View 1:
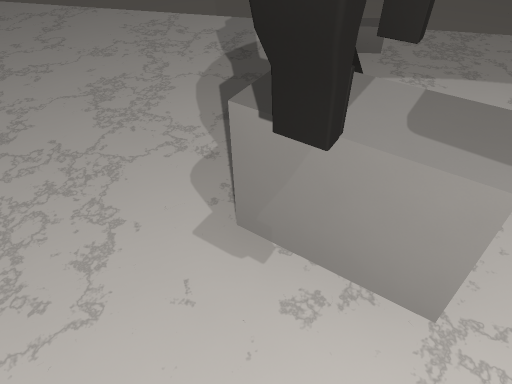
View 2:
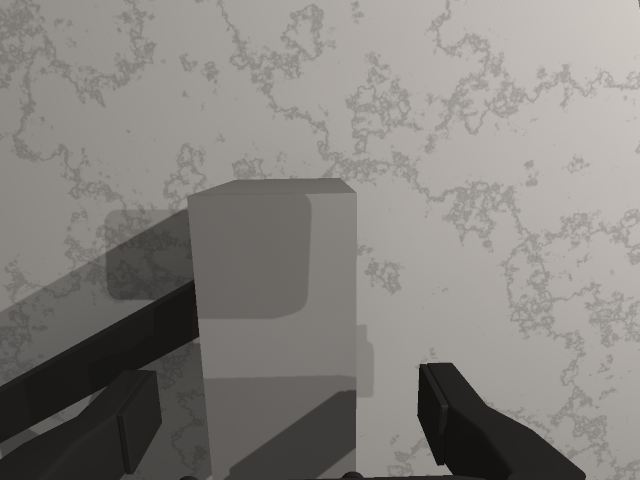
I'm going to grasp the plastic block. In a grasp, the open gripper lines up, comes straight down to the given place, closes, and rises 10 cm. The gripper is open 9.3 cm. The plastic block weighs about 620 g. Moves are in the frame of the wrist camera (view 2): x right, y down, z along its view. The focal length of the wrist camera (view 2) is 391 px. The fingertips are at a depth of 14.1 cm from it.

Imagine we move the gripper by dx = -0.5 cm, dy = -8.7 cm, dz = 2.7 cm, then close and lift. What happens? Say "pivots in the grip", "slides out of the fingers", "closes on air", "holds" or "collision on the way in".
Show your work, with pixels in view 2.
Open fingertips: (172, 166) and (390, 162)
Their height above the table: 6.1 cm
Way in: clear.
The fingers overlap it by 2.9 cm from their tips.
They meet a corner or a slope.
That's too steep for friction to hold.
Answer: slides out of the fingers

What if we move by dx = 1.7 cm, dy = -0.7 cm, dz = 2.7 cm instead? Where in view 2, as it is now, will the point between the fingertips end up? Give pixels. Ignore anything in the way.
(333, 352)

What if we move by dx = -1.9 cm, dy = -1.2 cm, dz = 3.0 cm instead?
(251, 337)

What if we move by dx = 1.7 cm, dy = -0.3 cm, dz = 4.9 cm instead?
(332, 347)

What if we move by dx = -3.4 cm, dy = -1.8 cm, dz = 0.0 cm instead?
(194, 341)
